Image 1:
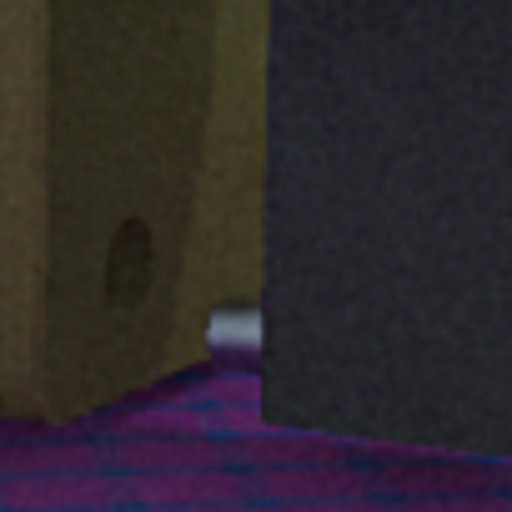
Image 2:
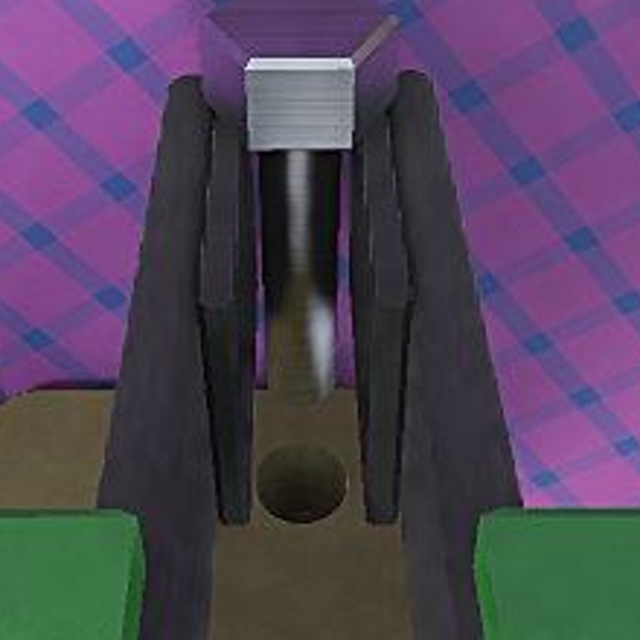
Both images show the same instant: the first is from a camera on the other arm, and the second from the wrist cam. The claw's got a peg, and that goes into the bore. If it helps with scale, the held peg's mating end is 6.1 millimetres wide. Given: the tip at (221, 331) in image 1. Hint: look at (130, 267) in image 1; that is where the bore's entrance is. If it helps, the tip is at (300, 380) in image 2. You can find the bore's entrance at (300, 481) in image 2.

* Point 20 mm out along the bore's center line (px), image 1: (357, 294)
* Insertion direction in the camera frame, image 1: [-0.94, -0.09, 0.34]
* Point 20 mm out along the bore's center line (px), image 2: (297, 324)
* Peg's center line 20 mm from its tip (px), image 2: (300, 206)
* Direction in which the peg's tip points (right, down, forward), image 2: [0.02, 0.83, 0.56]
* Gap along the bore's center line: 8 mm
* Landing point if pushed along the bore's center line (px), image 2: (302, 440)
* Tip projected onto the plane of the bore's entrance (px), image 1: (128, 319)
